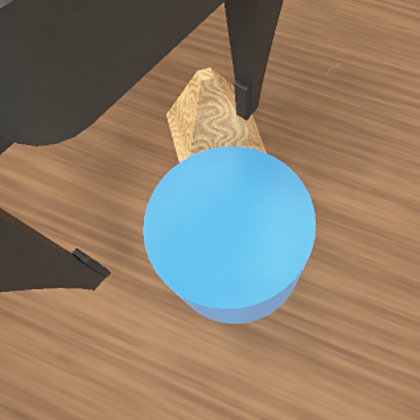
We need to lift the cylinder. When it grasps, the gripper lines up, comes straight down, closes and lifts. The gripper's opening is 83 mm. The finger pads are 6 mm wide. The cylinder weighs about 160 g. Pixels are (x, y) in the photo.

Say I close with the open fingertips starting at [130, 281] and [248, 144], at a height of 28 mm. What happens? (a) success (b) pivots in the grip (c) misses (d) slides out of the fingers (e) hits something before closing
d
